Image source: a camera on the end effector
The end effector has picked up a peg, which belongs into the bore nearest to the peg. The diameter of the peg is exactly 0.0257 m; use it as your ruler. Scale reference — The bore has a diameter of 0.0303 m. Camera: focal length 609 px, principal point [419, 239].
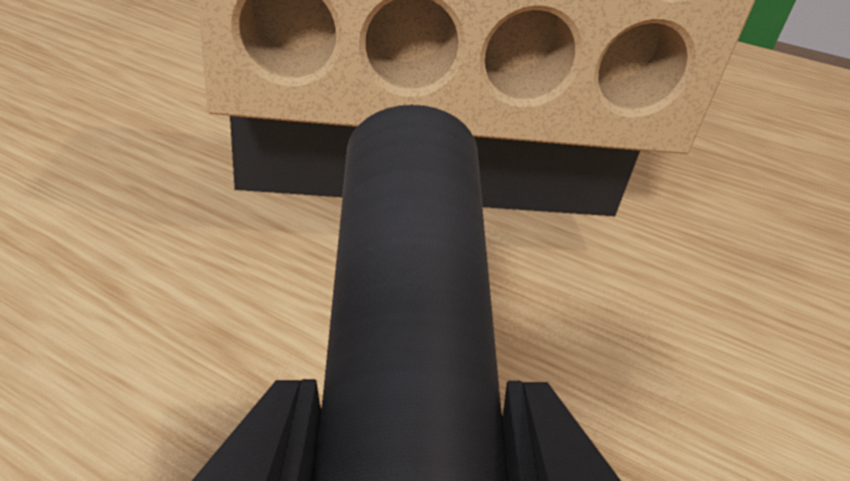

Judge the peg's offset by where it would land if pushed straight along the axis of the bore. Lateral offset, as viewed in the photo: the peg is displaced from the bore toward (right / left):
Left

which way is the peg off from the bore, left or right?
left

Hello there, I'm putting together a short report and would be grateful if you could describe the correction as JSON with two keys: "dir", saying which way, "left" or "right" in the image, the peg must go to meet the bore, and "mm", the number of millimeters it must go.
{"dir": "right", "mm": 3.5}

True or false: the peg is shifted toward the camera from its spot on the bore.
True

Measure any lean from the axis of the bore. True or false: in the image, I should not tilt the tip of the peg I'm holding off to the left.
False

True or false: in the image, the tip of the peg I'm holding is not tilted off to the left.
True

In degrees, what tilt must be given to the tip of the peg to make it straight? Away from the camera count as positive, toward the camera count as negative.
+14°
